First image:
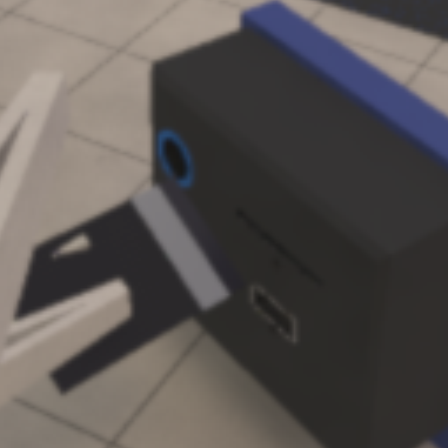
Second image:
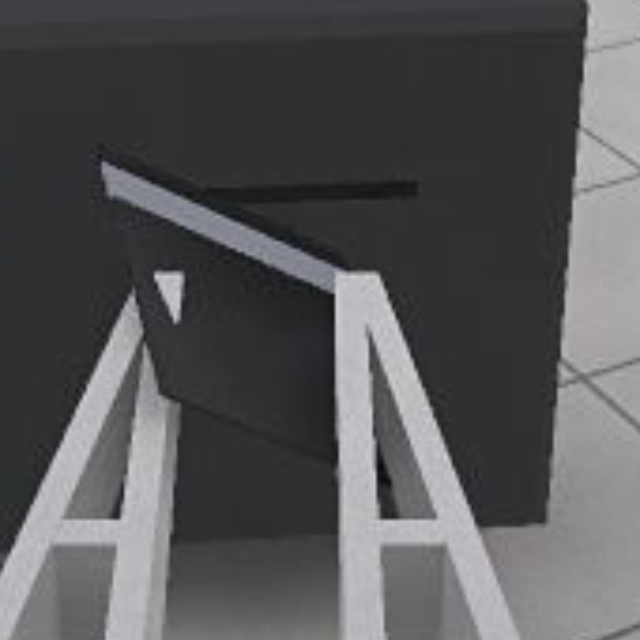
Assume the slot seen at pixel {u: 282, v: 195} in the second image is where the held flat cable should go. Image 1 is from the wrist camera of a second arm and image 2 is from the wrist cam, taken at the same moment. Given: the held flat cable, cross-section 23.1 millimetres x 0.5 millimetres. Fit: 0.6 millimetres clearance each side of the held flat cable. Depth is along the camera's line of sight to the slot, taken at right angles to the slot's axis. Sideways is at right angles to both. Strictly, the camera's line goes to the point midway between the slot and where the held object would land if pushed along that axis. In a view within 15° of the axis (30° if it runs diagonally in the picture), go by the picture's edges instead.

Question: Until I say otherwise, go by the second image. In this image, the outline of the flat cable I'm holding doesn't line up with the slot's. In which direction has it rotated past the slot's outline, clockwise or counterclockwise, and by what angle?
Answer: Clockwise, 31°.
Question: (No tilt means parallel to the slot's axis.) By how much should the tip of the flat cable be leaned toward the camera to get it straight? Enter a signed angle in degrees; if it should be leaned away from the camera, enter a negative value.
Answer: 3°
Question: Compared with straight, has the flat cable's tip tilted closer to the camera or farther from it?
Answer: Farther from the camera.
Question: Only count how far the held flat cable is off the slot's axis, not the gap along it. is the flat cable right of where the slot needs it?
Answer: no
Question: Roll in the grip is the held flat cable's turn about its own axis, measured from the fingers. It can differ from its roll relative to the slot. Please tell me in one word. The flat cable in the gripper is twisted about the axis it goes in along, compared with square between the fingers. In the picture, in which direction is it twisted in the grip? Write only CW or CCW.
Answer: CW
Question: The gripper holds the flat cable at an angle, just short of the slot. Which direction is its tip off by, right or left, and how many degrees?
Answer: Left, 7 degrees
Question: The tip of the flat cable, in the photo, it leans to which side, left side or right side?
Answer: left
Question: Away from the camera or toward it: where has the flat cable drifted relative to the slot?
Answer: Toward it
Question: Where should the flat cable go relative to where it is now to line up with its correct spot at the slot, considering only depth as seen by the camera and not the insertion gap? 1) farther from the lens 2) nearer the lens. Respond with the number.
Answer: 1
